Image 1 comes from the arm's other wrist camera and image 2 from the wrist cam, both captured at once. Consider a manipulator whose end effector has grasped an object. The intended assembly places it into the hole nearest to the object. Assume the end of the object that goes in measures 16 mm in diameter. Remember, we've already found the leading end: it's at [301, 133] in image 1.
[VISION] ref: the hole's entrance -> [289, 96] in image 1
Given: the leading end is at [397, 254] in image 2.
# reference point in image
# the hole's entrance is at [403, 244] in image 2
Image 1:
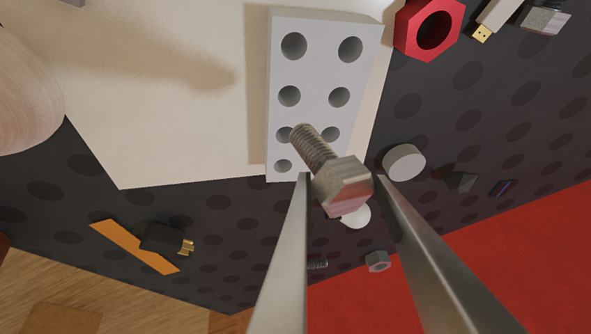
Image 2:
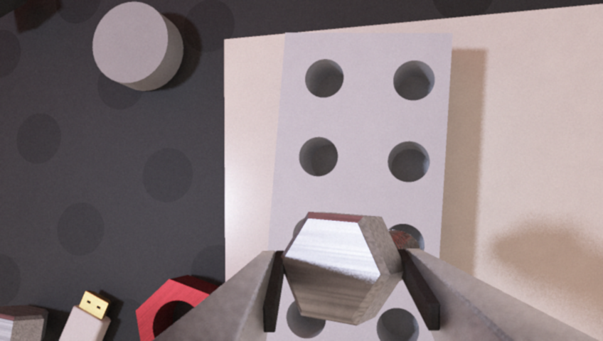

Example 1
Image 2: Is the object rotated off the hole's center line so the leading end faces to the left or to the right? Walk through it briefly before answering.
Leading end at [397, 254]
50 mm back along its center line: [333, 266]
If it were straight, that would be at [387, 269]
The difference has a component of 55.0 px to the left
At about 4.29 px/mm, that's 55.0 / 4.29 = 12.8 mm
Its tail end leans asin(12.8 / 50) = 15° that way, so its leading end points to the right
Final answer: right
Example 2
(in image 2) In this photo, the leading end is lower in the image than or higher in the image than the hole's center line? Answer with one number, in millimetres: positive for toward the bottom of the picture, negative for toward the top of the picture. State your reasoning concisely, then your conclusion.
Leading end at [397, 254], hole at [403, 244]
Gap along the axis ≈ 47.9 mm
Pushed straight in, it lands at [403, 246]
Its miss has a component of 1.9 px toward the bottom of the picture
Scale that way ≈ 2.49 px/mm
Offset = 1.9 / 2.49 = 0.8 mm
Final answer: 0.8
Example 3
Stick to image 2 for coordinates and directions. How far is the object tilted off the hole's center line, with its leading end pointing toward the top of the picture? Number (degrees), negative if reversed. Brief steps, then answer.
Leading end at [397, 254]
50 mm back along its center line: [333, 266]
If it were straight, that would be at [387, 269]
The difference has a component of 1.2 px toward the top of the picture
At about 4.34 px/mm, that's 1.2 / 4.34 = 0.3 mm
Its tail end leans asin(0.3 / 50) = 0° that way
Final answer: 0
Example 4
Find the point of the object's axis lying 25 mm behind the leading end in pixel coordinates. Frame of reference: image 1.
[321, 160]
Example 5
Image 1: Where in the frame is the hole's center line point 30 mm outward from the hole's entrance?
[296, 118]
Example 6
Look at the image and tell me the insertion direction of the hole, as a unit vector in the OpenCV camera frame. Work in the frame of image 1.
[-0.16, -0.67, 0.72]
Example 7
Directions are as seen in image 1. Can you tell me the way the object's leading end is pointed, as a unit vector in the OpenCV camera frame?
[-0.41, -0.63, 0.66]
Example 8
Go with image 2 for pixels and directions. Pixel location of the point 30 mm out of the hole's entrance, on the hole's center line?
[400, 248]
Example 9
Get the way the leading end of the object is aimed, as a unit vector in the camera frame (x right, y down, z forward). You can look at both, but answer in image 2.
[0.46, 0.08, 0.88]
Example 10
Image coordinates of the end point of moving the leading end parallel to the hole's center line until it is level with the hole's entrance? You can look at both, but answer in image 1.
[289, 95]
